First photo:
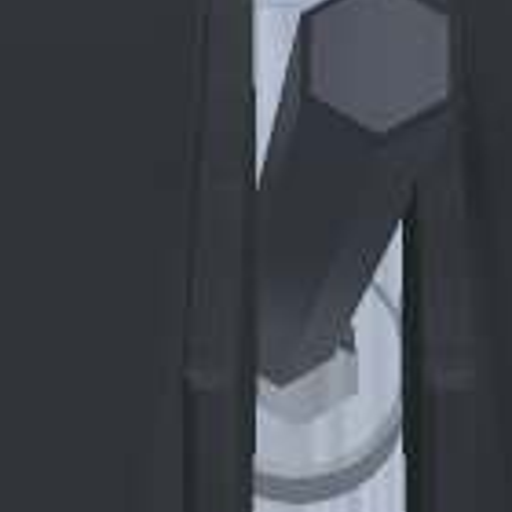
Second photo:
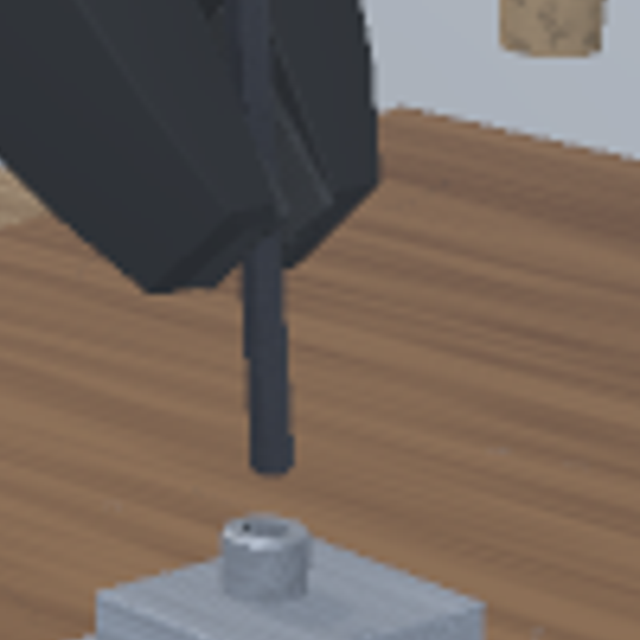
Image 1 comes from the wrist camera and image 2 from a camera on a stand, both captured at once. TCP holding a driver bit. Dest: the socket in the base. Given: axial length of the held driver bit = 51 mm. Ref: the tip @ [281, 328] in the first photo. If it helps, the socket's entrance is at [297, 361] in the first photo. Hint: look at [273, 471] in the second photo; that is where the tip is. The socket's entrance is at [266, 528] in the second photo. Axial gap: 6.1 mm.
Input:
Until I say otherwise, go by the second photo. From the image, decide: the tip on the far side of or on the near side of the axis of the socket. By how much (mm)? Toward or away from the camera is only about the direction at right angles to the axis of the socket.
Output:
Far side, 0.4 mm

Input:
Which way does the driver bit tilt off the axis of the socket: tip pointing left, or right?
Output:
Right

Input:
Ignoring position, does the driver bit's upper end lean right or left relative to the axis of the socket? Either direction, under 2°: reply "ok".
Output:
Left

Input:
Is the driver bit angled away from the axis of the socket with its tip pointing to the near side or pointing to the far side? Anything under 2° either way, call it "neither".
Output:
neither

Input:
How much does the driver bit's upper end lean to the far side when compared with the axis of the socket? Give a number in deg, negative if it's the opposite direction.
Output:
1

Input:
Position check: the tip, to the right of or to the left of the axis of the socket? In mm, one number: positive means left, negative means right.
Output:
-0.4
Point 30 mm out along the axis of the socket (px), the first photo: [289, 167]
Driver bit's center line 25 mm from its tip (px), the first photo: [319, 224]
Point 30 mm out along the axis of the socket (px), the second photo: [279, 249]
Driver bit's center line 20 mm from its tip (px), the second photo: [262, 284]
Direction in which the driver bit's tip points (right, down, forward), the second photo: [0.06, 0.98, 0.19]
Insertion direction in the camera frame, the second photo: [-0.04, 0.98, 0.21]
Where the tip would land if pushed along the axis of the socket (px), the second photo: [270, 527]
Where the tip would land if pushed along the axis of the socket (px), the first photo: [282, 362]
